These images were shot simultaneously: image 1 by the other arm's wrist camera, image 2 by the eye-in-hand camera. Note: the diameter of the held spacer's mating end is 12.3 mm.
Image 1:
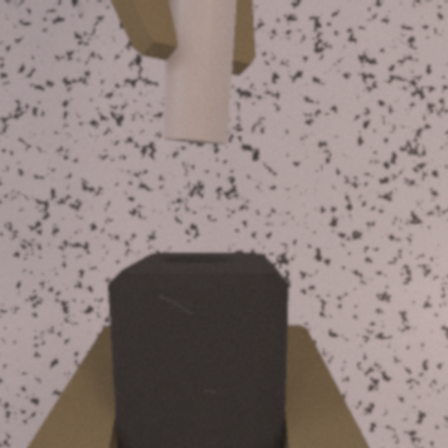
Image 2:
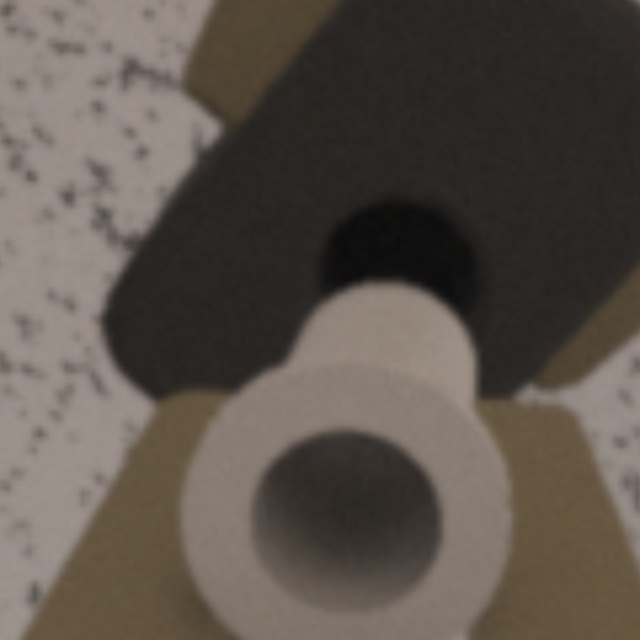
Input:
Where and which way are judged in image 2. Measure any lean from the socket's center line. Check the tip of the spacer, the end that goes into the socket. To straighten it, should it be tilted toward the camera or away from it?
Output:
Toward the camera

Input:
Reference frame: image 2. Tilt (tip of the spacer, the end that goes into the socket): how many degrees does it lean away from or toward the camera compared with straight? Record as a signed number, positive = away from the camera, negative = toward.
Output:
5°

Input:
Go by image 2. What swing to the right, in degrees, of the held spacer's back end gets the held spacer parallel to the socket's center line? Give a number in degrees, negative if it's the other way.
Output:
1

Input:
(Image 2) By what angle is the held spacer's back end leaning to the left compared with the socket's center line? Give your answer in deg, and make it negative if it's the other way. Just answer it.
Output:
1
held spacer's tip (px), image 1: (195, 141)
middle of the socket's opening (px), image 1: (197, 259)
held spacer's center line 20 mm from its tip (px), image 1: (200, 22)
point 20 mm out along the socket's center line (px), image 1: (195, 155)
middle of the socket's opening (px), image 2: (397, 283)
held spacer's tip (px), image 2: (384, 374)
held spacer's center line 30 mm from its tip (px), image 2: (351, 501)
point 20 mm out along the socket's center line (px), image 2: (385, 363)
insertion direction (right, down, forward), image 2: [-0.03, -0.37, 0.93]
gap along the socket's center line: 22 mm
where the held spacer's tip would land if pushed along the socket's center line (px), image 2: (397, 284)
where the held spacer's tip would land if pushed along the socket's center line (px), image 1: (197, 259)
